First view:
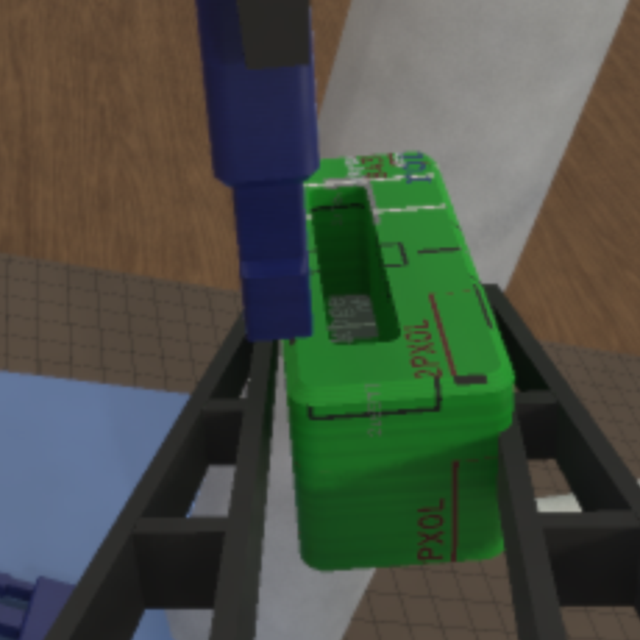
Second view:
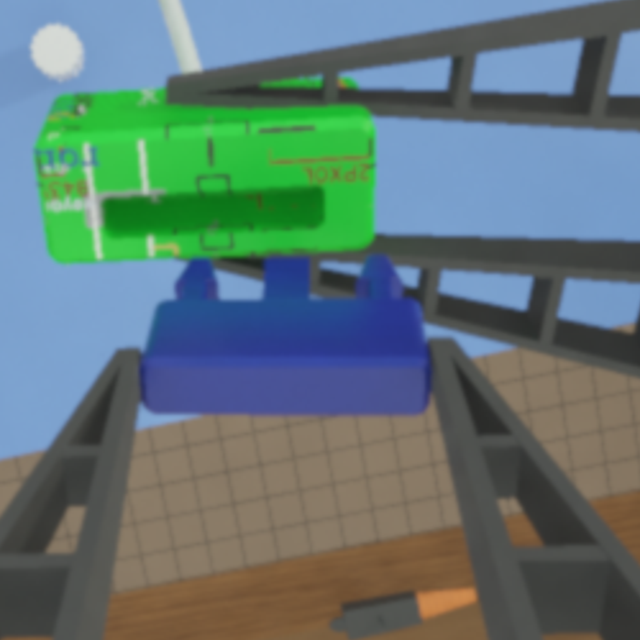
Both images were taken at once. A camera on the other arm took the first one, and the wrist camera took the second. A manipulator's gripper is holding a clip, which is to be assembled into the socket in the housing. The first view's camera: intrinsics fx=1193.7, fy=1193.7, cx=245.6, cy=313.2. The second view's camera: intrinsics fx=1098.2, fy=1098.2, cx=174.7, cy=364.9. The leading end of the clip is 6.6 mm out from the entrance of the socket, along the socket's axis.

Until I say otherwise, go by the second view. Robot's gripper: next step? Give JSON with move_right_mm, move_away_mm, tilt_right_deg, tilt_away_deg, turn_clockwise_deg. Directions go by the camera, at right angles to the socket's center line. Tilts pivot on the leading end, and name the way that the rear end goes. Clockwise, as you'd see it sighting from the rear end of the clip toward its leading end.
{"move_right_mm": -12.0, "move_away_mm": -9.4, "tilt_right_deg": 4, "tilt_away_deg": 0, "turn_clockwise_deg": 0}
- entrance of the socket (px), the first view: (349, 256)
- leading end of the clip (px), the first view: (275, 266)
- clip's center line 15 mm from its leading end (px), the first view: (264, 136)
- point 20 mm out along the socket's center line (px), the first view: (343, 102)
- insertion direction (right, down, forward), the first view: [0.08, 0.84, 0.53]
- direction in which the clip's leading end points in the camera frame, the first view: [0.08, 0.88, 0.47]
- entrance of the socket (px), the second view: (212, 212)
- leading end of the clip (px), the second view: (288, 274)
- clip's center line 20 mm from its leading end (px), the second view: (285, 332)
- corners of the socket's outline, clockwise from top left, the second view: (99, 196), (325, 184), (325, 227), (104, 239)
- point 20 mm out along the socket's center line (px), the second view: (212, 263)
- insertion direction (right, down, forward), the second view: [0.03, -0.51, 0.86]
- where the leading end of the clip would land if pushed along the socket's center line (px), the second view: (286, 257)
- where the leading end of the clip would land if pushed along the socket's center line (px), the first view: (279, 316)
